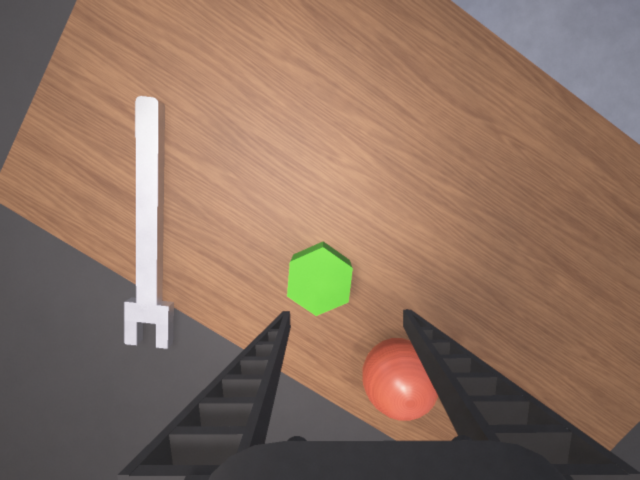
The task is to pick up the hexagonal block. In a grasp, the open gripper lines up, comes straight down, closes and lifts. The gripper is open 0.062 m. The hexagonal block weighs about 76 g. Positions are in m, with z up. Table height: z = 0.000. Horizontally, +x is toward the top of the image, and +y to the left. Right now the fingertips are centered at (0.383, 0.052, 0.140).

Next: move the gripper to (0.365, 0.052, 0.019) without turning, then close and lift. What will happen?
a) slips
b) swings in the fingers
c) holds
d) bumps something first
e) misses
d

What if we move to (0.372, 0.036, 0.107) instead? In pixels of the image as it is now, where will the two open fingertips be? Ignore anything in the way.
(320, 313) and (414, 312)

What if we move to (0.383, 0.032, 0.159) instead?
(326, 336) and (453, 334)
